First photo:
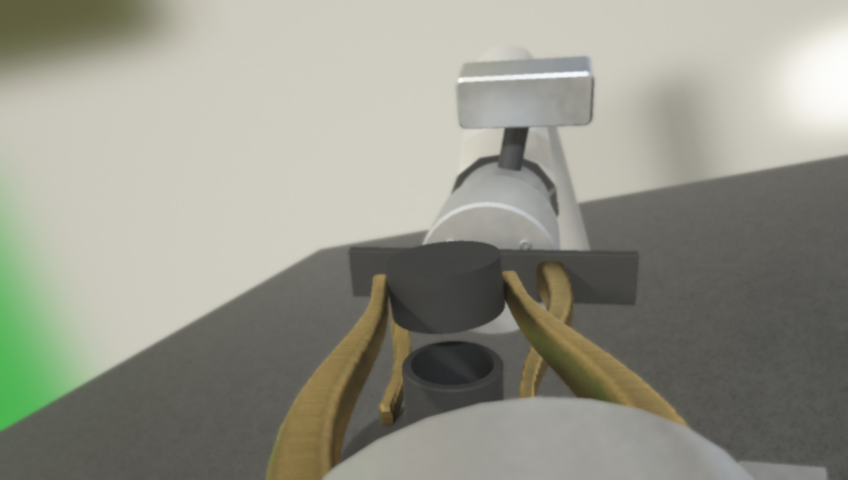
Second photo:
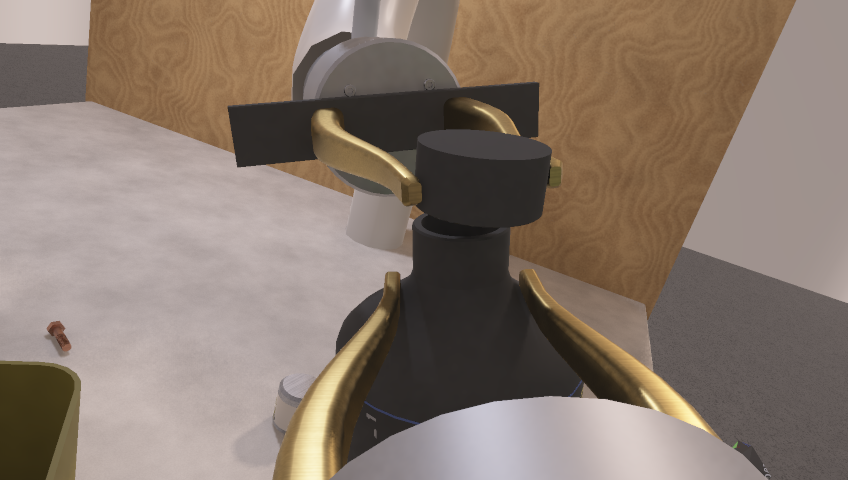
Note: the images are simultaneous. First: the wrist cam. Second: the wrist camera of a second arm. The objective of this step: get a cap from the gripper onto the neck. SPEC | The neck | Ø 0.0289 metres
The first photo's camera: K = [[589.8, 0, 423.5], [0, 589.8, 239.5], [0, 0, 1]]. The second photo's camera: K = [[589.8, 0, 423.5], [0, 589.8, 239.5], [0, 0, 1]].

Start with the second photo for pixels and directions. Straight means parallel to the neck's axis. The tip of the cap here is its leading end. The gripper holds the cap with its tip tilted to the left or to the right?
The tip is tilted to the left.
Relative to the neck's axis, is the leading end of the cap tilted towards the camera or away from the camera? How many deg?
0 degrees
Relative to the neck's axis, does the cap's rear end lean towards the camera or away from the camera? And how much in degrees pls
0 degrees
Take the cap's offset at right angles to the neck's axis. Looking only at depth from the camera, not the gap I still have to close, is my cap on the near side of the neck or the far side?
It's on the near side.
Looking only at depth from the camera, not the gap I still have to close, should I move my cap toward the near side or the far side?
Toward the far side.
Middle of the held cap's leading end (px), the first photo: (448, 309)
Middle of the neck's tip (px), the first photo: (452, 363)
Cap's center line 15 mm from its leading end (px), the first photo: (442, 263)
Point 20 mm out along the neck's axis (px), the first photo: (449, 297)
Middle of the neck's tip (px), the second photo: (461, 222)
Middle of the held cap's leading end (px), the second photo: (477, 205)
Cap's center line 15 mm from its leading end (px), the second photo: (483, 149)
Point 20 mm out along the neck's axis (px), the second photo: (462, 155)
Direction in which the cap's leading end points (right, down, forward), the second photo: [-0.07, 0.93, 0.37]
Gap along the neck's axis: 9.9 mm
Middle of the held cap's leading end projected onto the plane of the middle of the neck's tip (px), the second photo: (476, 240)
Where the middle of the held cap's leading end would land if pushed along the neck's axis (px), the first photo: (449, 339)
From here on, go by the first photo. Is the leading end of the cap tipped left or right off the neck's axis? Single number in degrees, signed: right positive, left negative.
+4
